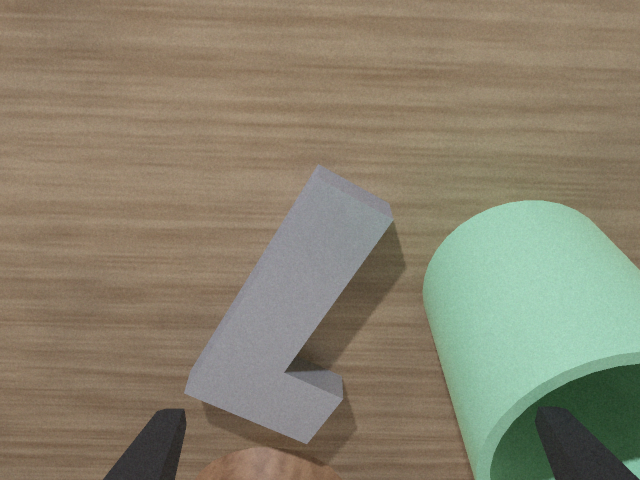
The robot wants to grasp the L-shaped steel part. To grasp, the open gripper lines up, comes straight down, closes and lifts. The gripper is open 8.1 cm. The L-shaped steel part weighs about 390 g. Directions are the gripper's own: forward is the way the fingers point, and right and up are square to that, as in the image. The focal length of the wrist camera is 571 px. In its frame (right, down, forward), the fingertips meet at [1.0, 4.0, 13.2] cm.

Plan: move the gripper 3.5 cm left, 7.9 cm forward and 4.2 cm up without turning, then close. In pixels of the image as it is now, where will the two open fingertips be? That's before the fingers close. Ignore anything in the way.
[112, 136] and [367, 135]

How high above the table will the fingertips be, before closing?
0.6 cm

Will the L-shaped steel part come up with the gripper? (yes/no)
no

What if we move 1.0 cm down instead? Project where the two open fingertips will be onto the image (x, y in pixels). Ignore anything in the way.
[190, 447] and [529, 445]

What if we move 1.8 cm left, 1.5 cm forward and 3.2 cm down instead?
[144, 460] and [434, 458]

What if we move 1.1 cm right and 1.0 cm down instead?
[237, 446] and [575, 444]
